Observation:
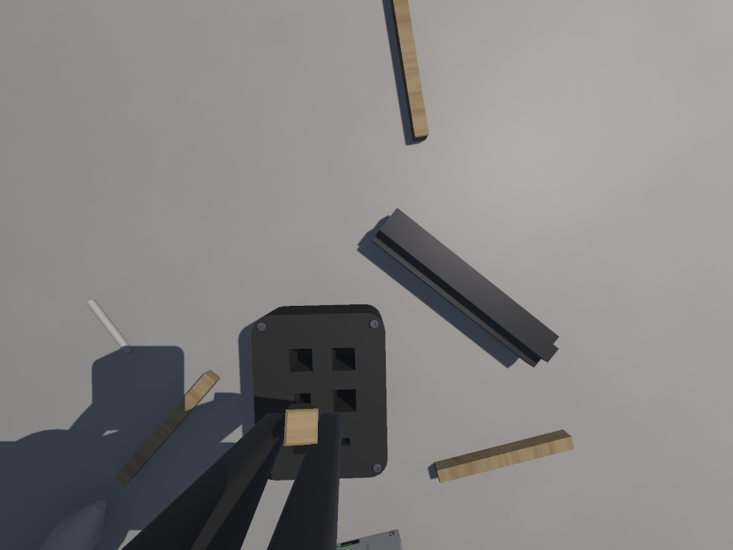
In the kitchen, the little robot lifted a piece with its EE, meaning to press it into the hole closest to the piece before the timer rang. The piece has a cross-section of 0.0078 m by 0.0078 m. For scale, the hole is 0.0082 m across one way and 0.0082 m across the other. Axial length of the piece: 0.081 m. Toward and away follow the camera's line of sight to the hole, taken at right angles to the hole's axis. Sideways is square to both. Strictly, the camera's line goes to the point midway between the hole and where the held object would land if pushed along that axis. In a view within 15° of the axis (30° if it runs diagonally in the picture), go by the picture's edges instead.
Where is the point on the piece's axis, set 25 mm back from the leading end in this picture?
(300, 415)

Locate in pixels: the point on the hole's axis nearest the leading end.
(297, 412)

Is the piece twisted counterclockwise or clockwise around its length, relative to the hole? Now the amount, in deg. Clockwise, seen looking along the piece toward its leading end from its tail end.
2 degrees clockwise

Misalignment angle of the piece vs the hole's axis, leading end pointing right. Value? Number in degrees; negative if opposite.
-1

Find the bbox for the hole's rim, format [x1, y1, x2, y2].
[293, 393, 310, 410]

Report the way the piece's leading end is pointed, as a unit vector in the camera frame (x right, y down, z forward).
[-0.19, 0.34, 0.92]

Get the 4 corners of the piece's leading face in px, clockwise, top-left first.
(292, 404), (307, 404), (306, 419), (292, 420)

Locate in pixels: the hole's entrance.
(302, 401)

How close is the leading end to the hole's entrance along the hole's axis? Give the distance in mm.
10.9 mm

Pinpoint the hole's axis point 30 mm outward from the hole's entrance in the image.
(288, 434)

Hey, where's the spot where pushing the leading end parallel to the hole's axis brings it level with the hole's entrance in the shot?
(303, 401)

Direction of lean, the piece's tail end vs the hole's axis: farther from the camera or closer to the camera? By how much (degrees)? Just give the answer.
26 degrees closer

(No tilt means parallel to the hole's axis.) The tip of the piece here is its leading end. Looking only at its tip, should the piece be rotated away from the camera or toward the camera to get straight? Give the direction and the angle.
Toward the camera, 26°

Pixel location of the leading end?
(299, 412)

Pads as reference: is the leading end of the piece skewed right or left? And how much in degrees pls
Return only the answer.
10 degrees left
